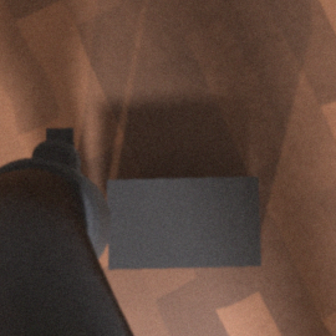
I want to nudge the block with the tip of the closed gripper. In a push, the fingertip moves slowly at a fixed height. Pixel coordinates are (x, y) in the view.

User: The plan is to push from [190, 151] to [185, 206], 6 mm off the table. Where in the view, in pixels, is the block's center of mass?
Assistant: [183, 223]

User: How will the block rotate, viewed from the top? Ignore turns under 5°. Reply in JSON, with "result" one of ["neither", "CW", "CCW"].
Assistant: {"result": "neither"}
